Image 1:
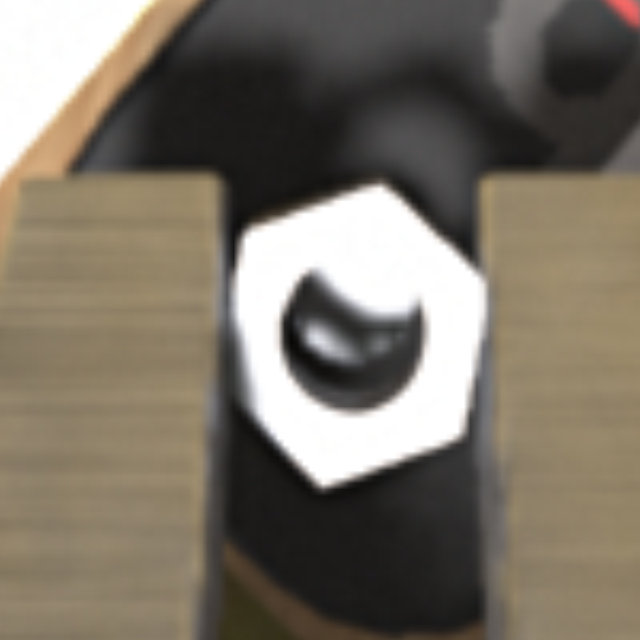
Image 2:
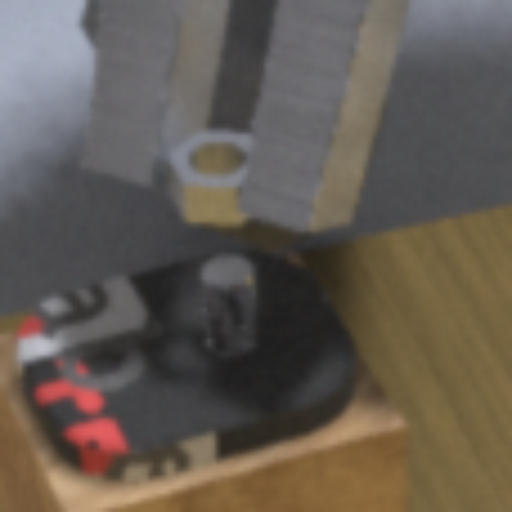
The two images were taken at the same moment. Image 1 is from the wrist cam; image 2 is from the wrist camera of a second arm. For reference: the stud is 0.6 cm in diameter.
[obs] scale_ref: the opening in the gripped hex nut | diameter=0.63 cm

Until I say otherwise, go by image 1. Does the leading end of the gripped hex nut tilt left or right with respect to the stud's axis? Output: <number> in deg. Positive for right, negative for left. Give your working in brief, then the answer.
Leading end at [352, 312]
10 mm back along its center line: [352, 356]
If it were straight, that would be at [352, 356]
The difference has a component of 0.0 px left
At about 26.12 px/mm, that's 0.0 / 26.12 = 0.0 mm
Its back end leans asin(0.0 / 10) = 0° that way
Answer: 0
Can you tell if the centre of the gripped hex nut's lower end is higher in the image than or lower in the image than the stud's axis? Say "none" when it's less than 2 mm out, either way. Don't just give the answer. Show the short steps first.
Leading end at [352, 312], stud at [352, 292]
Gap along the axis ≈ 10.3 mm
Pushed straight on, it lands at [352, 273]
Its miss has a component of 19.6 px up in the image
Scale that way ≈ 23.96 px/mm
Offset = 19.6 / 23.96 = 0.8 mm
Answer: none
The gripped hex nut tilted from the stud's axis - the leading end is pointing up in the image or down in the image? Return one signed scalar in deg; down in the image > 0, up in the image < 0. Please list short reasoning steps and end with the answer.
Leading end at [352, 312]
10 mm back along its center line: [352, 356]
If it were straight, that would be at [352, 356]
The difference has a component of 0.0 px up in the image
At about 28.01 px/mm, that's 0.0 / 28.01 = 0.0 mm
Its back end leans asin(0.0 / 10) = 0° that way
Answer: 0
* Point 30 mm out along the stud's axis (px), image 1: [352, 431]
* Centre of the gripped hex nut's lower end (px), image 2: [219, 198]
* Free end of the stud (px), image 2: [227, 270]
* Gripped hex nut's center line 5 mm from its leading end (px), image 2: [217, 159]
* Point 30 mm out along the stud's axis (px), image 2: [214, 36]
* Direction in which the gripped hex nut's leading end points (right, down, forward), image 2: [0.03, 0.61, 0.79]
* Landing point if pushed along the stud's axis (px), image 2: [224, 274]
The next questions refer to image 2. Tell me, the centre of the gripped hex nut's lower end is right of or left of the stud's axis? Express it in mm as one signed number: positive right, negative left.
-0.4
